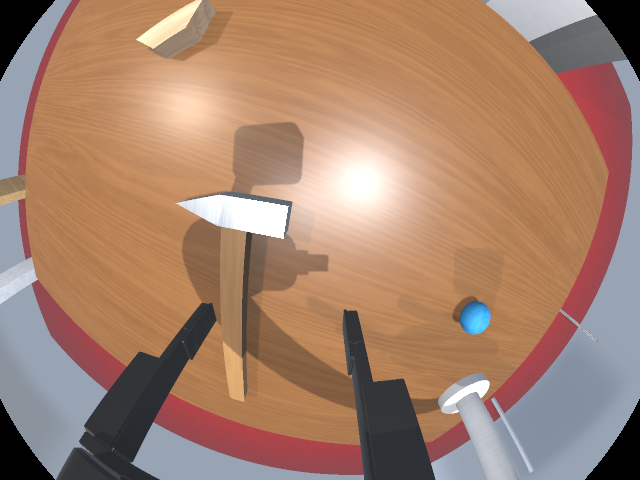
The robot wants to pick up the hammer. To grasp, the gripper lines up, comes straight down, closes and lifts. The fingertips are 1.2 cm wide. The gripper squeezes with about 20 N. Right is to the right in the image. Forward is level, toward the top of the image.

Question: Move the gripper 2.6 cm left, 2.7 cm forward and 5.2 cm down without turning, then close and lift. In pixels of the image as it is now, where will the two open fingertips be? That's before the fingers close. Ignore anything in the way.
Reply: [207, 239] and [300, 240]

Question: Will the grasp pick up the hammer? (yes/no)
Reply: no

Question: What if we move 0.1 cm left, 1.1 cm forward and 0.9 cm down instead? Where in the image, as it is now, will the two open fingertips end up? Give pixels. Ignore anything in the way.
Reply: [215, 287] and [340, 293]

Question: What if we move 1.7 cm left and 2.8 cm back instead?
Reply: [202, 343] and [311, 354]

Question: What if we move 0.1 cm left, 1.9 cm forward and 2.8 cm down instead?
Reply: [225, 262] and [338, 265]

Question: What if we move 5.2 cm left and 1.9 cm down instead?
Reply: [165, 288] and [255, 297]
